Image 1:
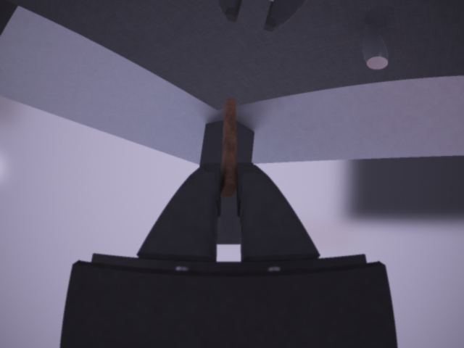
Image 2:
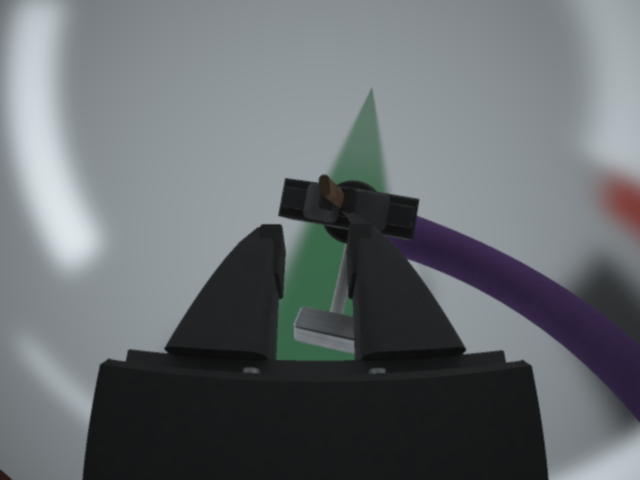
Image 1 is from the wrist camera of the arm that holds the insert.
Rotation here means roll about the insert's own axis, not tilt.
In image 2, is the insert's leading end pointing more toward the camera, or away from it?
toward
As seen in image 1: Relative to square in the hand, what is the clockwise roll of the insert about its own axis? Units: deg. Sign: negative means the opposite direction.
15
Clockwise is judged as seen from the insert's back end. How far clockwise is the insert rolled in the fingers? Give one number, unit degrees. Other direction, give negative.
15
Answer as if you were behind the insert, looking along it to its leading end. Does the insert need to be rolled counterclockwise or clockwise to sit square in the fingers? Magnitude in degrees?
counterclockwise, 15 deg
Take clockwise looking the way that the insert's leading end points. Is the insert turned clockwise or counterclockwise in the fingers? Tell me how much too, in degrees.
clockwise, 15 deg
